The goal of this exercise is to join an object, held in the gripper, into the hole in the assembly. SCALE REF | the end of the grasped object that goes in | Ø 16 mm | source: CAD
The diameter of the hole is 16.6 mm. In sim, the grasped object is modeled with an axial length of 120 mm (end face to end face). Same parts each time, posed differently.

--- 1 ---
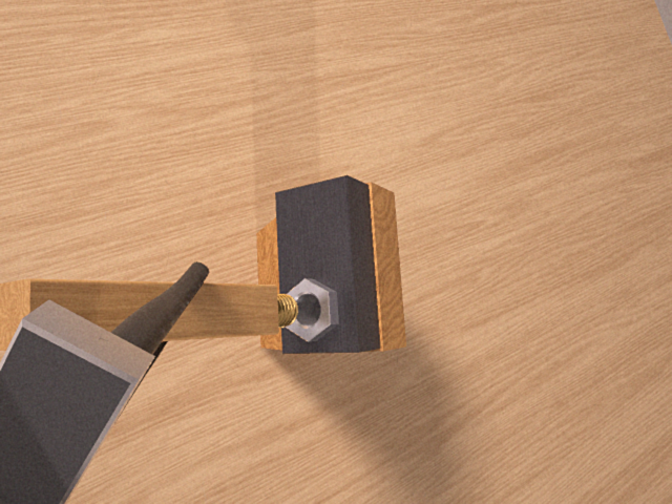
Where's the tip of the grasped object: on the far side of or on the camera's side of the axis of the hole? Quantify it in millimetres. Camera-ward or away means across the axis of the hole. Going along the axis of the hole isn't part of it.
0 mm

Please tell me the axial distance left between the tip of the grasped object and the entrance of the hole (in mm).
17 mm

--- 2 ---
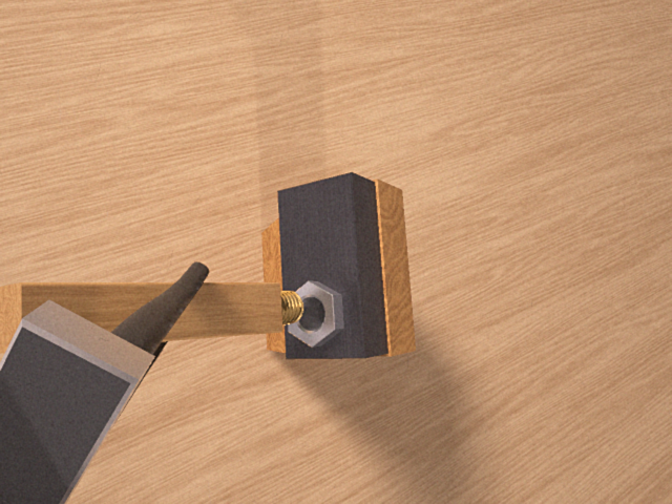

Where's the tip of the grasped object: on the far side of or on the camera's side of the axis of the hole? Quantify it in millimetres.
Far side, 4 mm

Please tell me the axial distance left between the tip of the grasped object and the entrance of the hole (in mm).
10 mm

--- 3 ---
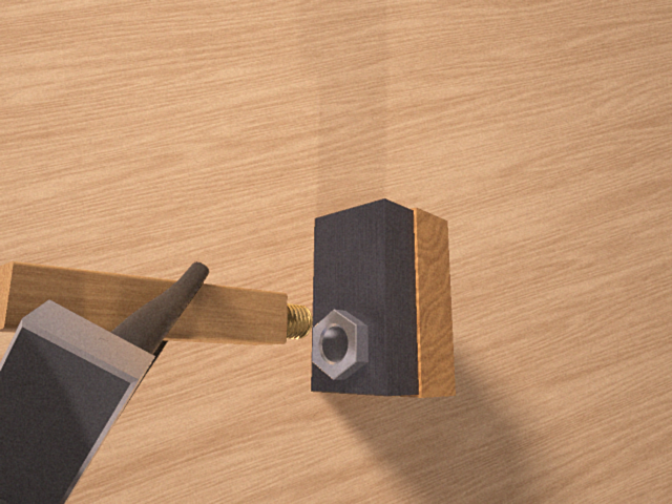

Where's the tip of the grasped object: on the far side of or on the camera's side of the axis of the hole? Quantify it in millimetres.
Far side, 10 mm

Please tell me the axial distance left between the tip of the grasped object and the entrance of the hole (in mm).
12 mm

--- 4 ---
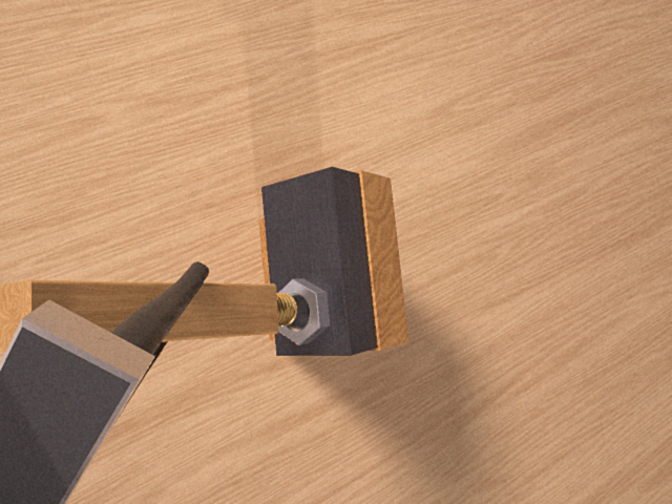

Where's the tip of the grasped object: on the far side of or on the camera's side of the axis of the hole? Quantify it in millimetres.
Far side, 2 mm

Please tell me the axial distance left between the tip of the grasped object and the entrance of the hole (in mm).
5 mm
